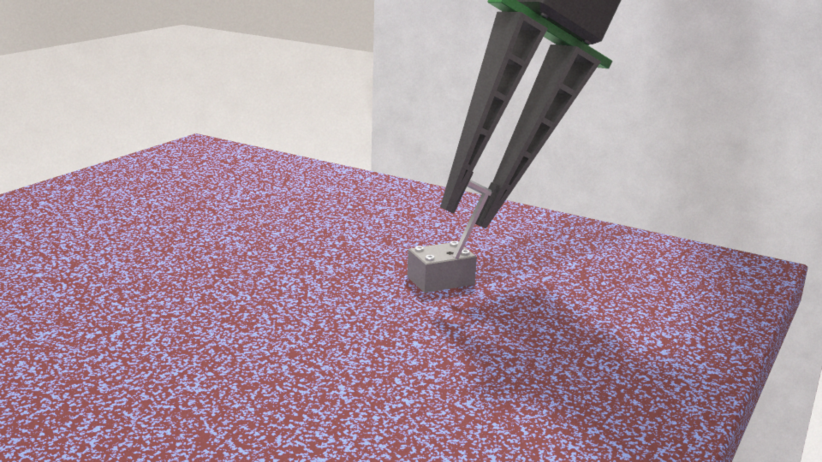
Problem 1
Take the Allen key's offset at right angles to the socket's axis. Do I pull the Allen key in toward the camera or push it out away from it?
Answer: Push it out away from the camera, 18 mm.
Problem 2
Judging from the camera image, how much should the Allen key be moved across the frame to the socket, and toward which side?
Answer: 3 mm toward the left
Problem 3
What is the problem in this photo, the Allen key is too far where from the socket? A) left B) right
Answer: B
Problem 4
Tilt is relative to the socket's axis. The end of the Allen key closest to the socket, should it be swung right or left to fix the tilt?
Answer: It should be swung right.
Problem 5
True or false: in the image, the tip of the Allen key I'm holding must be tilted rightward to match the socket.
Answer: True
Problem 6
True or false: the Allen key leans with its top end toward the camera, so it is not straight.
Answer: False
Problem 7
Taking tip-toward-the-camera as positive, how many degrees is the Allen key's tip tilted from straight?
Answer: 20 degrees
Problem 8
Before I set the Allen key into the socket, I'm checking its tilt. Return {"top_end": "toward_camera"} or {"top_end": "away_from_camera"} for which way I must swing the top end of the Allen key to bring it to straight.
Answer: {"top_end": "toward_camera"}
